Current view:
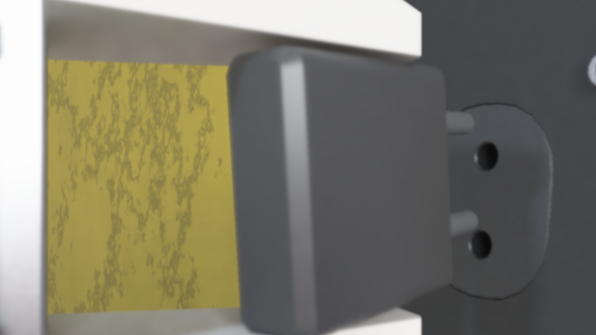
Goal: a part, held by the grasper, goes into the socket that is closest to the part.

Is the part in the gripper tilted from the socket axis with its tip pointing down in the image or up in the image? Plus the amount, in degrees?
6° up
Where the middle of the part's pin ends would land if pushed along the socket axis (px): (507, 175)

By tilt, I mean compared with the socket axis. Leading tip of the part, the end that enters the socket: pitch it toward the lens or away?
Toward the lens

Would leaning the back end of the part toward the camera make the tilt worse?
Yes
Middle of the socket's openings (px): (483, 200)

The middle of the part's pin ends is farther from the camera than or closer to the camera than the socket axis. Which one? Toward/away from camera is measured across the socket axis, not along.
Closer

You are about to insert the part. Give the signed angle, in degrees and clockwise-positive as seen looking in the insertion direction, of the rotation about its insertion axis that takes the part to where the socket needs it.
+3°

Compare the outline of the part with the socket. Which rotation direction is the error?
Counterclockwise

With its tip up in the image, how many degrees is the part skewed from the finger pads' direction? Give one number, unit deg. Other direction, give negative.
4
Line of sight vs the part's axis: 27°

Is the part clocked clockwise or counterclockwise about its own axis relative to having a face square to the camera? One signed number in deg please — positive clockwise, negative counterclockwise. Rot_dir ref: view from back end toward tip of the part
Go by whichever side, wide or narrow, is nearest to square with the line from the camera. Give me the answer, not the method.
6
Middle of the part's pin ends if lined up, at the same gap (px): (442, 198)
